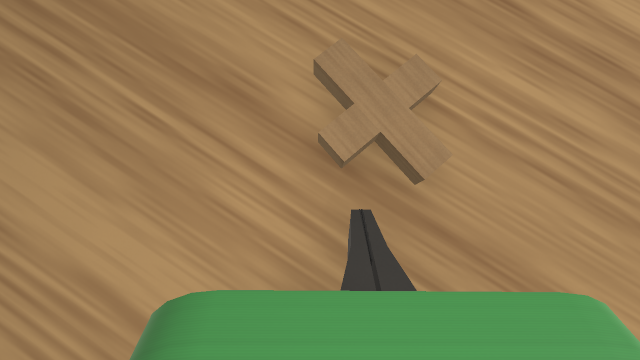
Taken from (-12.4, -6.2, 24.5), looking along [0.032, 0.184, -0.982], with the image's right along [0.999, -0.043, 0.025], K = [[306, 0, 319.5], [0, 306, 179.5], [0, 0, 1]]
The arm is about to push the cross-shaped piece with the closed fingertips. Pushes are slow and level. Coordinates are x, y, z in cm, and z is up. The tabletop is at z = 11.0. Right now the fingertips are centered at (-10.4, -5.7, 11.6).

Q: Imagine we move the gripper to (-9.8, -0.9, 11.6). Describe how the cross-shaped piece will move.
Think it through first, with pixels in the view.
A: The push goes from (358, 223) to (365, 114).
In the view, it goes mostly up.
The center of mass is at (378, 111).
The push's line passes left of the center of mass.
Pushing up, left of the center of mass, turns it clockwise.
Answer: It slides, and turns clockwise by about 25° (seen from above).
